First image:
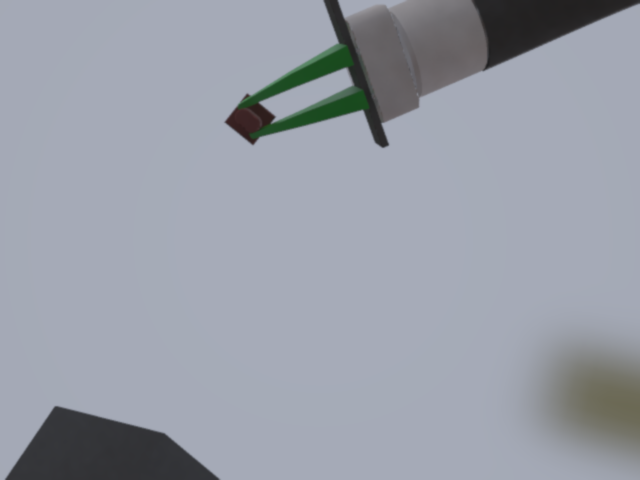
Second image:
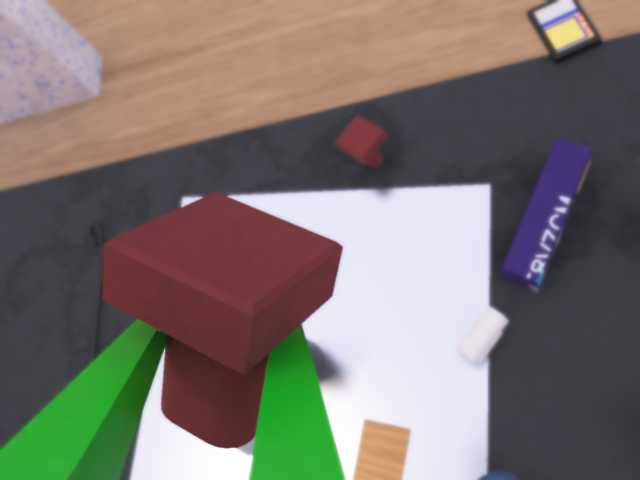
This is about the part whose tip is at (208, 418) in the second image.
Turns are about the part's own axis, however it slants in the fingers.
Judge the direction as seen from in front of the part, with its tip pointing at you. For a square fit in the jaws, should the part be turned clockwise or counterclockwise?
clockwise
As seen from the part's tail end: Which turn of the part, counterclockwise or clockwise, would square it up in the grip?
counterclockwise
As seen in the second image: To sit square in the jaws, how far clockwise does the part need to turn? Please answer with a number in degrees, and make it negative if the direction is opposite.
-29
